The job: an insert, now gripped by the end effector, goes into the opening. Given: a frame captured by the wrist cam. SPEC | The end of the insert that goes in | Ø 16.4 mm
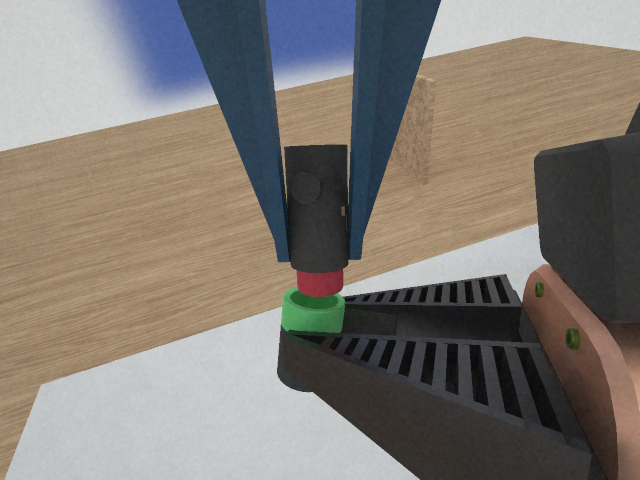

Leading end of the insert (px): x=320, y=287
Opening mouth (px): x=314, y=297
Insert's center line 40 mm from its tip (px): x=316, y=173
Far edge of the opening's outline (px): x=315, y=288
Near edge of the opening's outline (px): x=313, y=308
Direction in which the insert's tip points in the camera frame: [0.03, 0.97, 0.25]
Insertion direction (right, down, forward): [-0.10, 0.96, 0.24]
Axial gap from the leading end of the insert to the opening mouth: 4.6 mm
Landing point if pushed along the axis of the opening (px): x=319, y=299
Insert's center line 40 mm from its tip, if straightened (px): x=333, y=174
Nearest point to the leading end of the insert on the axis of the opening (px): x=315, y=285
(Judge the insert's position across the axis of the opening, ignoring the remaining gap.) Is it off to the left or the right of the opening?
right
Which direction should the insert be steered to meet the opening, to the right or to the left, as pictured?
It should be steered to the left.
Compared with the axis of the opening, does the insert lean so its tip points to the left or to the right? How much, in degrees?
Right, 7.7°
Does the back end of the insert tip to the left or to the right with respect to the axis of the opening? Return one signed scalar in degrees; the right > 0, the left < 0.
-7.7
